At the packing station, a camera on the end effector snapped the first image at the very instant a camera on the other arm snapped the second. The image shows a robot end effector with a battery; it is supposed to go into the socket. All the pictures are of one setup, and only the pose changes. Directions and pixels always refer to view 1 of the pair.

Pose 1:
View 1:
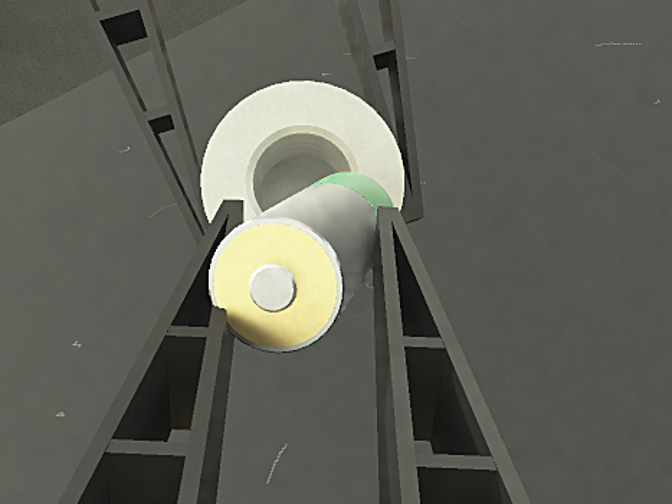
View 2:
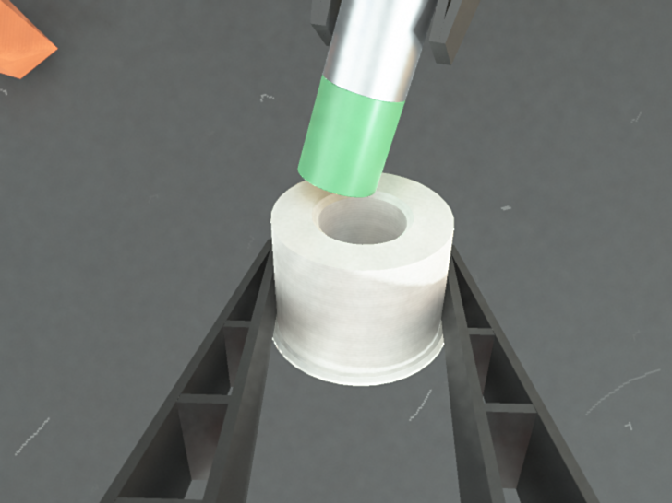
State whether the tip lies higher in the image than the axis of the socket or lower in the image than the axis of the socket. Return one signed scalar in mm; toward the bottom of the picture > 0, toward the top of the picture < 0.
6
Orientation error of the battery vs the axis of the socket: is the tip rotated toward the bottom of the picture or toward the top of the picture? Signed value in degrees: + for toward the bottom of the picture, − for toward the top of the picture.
-14
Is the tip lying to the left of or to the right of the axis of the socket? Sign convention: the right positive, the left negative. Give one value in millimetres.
7
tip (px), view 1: (348, 219)
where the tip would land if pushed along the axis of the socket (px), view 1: (347, 220)
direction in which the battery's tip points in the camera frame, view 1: [0.19, -0.18, 0.96]

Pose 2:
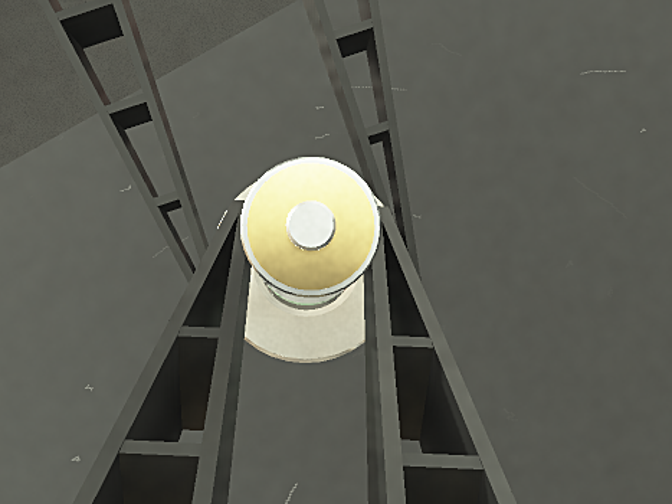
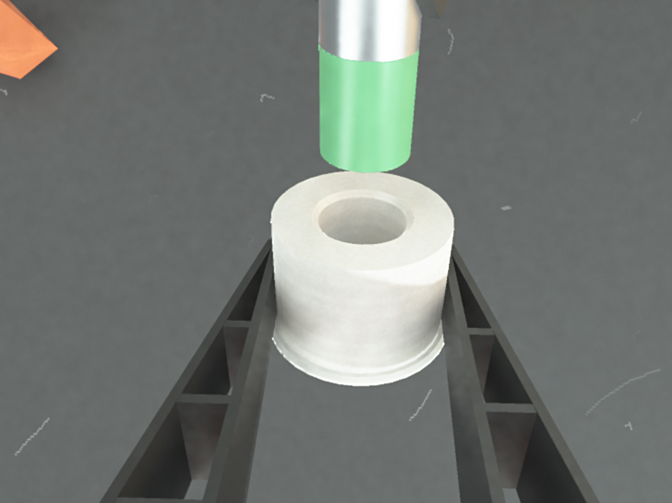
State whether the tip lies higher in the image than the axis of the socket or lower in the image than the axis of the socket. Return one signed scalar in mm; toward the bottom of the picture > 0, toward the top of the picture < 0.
0
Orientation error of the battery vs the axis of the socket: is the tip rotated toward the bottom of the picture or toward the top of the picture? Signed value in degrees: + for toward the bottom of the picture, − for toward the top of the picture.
0
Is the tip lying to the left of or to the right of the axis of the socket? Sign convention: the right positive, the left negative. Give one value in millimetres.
0
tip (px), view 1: (307, 257)
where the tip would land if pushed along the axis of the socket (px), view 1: (306, 262)
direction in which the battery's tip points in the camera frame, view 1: [0.00, 0.06, 1.00]
